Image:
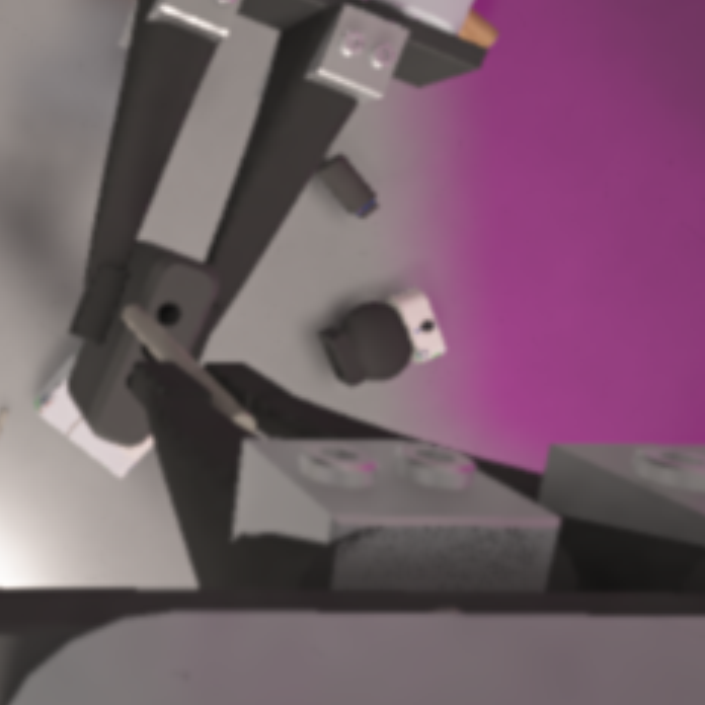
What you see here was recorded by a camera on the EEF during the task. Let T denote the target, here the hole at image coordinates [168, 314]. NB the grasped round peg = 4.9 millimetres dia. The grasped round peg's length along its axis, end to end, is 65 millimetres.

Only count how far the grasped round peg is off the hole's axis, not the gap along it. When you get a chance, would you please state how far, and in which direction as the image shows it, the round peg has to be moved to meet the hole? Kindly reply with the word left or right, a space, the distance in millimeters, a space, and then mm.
right 8.7 mm

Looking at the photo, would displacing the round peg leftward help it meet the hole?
No

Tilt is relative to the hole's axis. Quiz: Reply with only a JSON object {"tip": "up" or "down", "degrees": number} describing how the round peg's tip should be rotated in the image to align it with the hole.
{"tip": "down", "degrees": 5}

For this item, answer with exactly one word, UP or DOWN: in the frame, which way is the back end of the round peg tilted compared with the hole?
DOWN

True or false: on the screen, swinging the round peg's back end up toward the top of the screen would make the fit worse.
False
